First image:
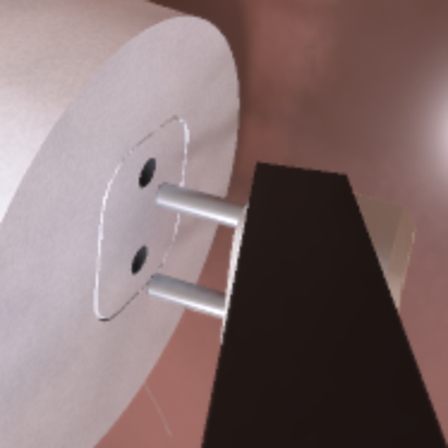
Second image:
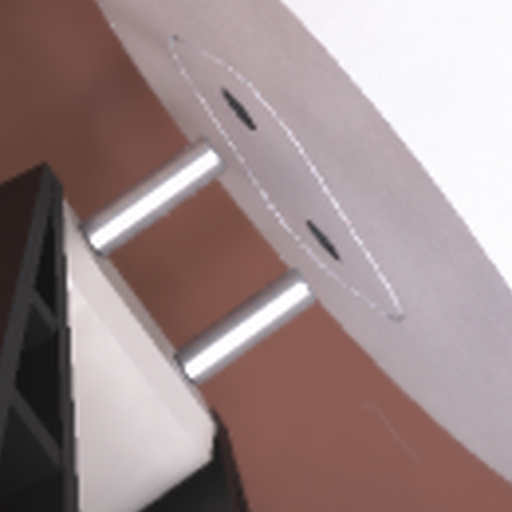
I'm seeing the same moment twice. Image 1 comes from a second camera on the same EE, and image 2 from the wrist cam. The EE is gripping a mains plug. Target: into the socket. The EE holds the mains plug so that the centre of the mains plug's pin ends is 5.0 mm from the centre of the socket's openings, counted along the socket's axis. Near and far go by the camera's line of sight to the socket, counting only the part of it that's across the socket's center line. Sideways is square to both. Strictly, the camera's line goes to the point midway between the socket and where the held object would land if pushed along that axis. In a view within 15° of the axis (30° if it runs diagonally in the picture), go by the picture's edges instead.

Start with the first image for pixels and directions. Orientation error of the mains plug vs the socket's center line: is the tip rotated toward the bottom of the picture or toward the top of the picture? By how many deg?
down, 6°
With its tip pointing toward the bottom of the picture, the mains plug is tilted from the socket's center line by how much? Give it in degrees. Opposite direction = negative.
6
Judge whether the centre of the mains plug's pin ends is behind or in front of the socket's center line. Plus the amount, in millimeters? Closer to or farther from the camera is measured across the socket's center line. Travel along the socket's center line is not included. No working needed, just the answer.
in front, 3 mm
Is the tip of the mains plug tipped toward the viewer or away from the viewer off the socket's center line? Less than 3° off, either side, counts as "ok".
toward
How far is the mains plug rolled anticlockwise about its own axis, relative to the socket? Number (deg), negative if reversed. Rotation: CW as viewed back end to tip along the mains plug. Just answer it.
-1
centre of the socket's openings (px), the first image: (143, 217)
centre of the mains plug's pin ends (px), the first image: (154, 239)
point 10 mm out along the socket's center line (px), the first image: (191, 236)
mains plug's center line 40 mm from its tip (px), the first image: (376, 302)
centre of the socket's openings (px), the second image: (281, 175)
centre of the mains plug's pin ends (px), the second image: (262, 217)
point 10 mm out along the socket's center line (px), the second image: (209, 234)
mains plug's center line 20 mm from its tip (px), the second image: (106, 329)
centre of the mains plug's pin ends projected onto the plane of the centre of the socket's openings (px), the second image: (299, 187)
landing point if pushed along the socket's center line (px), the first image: (130, 229)
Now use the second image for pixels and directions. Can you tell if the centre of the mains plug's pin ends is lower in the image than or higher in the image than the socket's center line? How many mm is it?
lower, 2 mm
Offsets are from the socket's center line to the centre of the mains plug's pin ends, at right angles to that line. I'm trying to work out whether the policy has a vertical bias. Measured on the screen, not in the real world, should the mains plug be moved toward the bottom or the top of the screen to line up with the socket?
Top
